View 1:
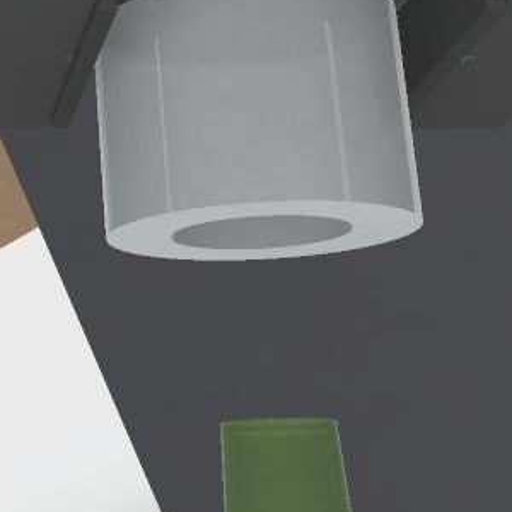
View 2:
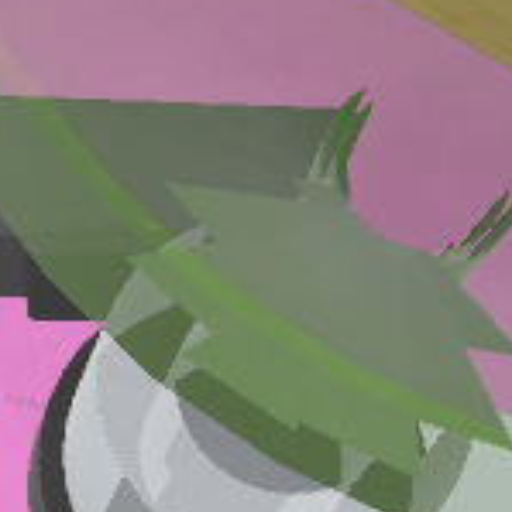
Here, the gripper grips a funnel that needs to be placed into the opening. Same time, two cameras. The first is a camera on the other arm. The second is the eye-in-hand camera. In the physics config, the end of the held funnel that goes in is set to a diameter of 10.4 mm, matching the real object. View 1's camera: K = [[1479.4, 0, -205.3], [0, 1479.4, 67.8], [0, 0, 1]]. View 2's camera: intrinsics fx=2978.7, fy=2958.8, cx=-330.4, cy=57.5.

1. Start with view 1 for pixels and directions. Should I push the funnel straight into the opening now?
Yes. It's lined up and straight, so guide it straight in.
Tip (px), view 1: (277, 422)
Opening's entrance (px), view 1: (260, 233)
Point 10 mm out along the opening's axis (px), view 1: (272, 363)
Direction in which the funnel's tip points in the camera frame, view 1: [-0.01, -0.95, 0.30]
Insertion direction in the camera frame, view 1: [0.00, -0.95, 0.30]
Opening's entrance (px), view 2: (285, 388)
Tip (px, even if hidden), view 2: (332, 315)
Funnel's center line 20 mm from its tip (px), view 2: (409, 191)
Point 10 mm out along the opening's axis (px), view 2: (316, 338)
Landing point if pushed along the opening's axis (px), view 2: (286, 388)
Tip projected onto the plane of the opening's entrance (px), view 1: (259, 233)
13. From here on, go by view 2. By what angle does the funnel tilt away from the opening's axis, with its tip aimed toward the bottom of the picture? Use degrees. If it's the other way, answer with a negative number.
0.3
